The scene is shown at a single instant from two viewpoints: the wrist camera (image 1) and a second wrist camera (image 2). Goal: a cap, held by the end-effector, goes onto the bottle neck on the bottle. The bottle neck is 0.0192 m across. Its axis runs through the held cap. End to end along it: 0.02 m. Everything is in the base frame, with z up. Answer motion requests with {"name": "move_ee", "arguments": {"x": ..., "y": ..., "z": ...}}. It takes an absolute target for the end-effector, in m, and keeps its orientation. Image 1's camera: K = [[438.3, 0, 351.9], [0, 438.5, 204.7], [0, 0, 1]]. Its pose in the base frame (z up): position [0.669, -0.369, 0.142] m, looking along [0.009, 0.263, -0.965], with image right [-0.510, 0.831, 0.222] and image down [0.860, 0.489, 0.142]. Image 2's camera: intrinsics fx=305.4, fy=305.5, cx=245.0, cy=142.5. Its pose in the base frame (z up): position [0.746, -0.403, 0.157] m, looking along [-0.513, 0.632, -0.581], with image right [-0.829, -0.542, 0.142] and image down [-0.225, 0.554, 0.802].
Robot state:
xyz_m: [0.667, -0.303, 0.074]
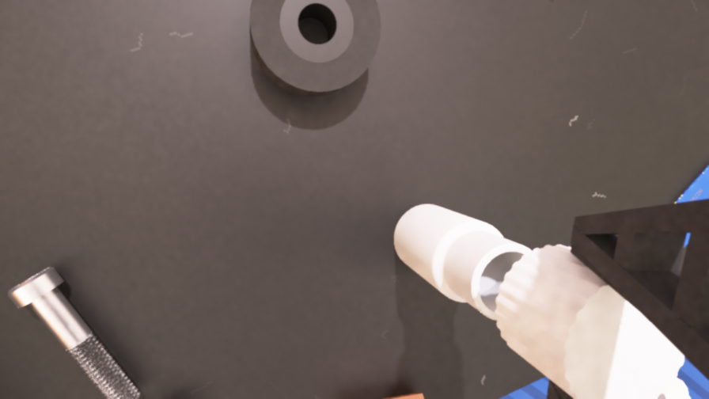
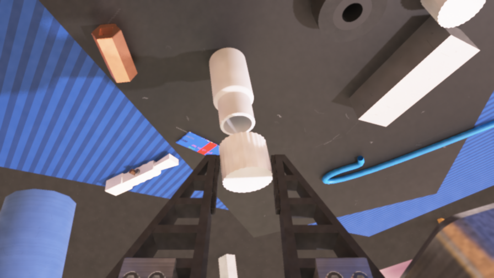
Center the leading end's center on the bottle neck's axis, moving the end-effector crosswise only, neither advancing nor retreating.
{"name": "move_ee", "arguments": {"x": 0.667, "y": -0.303, "z": 0.074}}
